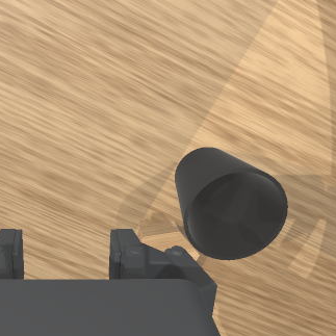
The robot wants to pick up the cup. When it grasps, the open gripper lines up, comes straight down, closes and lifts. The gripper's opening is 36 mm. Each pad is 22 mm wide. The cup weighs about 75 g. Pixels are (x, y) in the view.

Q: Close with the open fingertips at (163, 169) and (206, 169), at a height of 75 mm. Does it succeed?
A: No.
